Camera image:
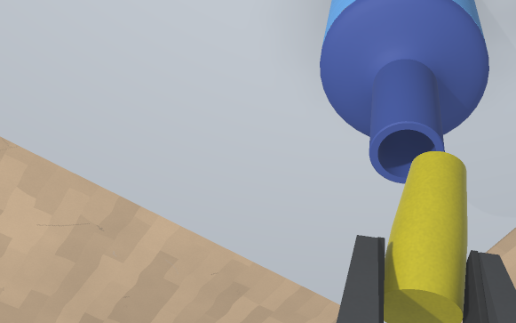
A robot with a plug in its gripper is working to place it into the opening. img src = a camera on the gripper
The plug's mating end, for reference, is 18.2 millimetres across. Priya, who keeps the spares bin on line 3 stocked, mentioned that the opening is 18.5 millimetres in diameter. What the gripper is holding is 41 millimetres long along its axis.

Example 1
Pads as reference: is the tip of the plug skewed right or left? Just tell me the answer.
right
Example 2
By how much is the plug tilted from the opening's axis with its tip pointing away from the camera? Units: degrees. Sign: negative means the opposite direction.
-12
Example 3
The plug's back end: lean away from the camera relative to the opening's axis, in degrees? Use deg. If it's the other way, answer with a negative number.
12
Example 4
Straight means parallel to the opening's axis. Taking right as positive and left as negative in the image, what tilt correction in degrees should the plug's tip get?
-9°
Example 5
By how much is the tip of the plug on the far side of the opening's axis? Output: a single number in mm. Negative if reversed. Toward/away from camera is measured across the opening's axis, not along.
-17
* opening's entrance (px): [407, 154]
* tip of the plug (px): [438, 170]
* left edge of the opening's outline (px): [377, 156]
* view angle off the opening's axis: 35°
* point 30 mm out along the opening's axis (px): [408, 216]
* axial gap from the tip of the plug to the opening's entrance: 33 mm
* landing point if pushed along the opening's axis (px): [432, 104]
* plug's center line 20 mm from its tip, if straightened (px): [443, 221]
